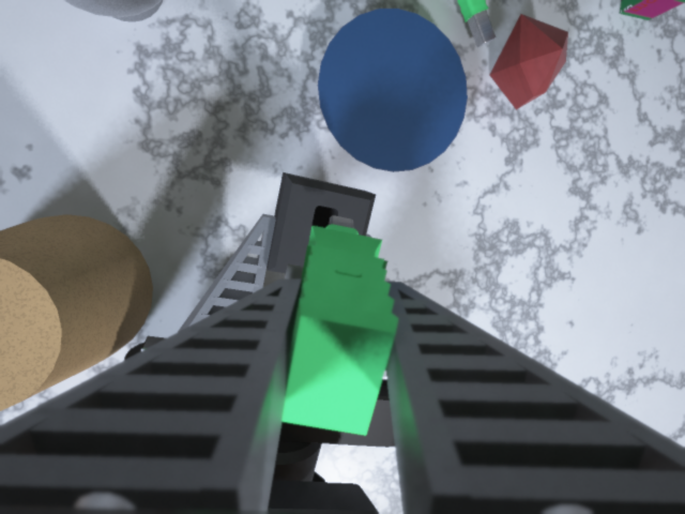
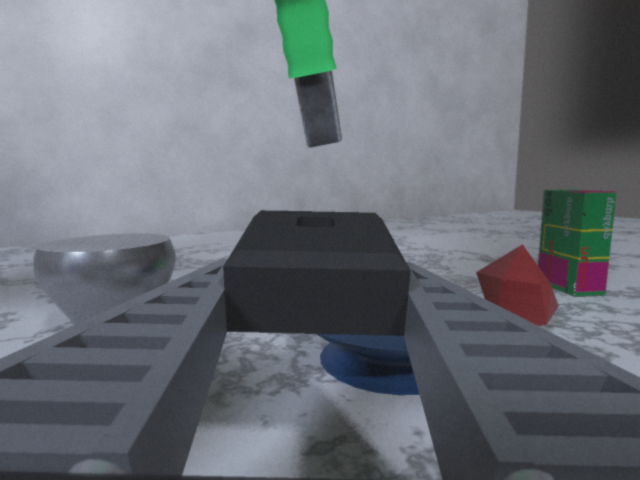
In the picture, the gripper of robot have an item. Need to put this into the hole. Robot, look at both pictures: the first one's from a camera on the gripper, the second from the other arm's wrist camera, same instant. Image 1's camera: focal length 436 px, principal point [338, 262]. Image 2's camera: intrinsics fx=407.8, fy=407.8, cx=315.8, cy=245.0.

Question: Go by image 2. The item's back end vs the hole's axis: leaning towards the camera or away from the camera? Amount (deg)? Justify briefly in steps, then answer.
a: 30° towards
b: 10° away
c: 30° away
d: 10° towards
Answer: If it were straight, the item would be seen about 86° from end-on
It's seen about 76° from end-on
Its back end leans 86 - 76 = 10° towards the camera, so its tip points away from the camera
Final answer: d
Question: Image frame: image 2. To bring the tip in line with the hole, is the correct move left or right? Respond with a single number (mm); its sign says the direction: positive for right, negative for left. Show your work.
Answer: Tip at [323, 140], hole at [315, 221]
Gap along the axis ≈ 18.6 mm
Pushed straight in, it lands at [321, 221]
Its miss has a component of 6.2 px right
Scale that way ≈ 4.23 px/mm
Offset = 6.2 / 4.23 = 1.5 mm
Final answer: -1.5
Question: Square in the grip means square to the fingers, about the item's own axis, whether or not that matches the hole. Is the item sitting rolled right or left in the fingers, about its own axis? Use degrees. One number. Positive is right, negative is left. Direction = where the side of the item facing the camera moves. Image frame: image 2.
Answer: -10
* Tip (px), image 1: [340, 228]
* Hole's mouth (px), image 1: [325, 219]
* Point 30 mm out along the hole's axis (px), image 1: [343, 235]
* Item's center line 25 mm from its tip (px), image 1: [339, 255]
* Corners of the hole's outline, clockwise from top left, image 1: [315, 204], [339, 209], [333, 232], [310, 228]
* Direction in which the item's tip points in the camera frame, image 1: [0.01, -0.37, 0.93]
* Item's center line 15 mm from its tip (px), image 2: [311, 68]
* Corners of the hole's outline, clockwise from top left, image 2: [297, 216], [334, 217], [335, 227], [295, 226]
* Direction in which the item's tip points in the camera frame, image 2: [0.18, 0.87, 0.46]
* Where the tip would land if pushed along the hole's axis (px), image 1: [329, 219]
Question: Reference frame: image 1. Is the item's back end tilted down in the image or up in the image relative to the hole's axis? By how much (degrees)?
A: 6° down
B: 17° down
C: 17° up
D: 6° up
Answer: A
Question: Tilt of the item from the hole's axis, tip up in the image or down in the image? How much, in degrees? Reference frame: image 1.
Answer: 6° up
